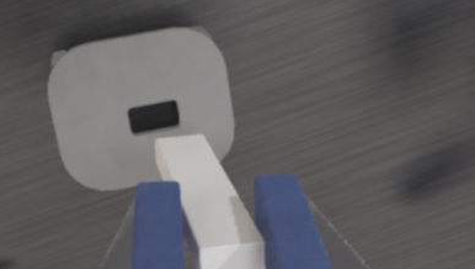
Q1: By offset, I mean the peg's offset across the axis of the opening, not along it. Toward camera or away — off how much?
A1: 3.1 mm away from the camera.

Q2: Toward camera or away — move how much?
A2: 3.1 mm toward the camera.

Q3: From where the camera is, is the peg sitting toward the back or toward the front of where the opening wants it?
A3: back

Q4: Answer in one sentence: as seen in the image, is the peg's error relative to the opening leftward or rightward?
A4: Its error is rightward.

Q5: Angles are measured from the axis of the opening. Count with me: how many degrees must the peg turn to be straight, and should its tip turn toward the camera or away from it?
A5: 3 degrees, away from the camera.

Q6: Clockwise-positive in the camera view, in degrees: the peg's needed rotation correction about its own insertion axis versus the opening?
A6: -6°

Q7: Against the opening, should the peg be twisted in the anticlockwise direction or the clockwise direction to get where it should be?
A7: anticlockwise
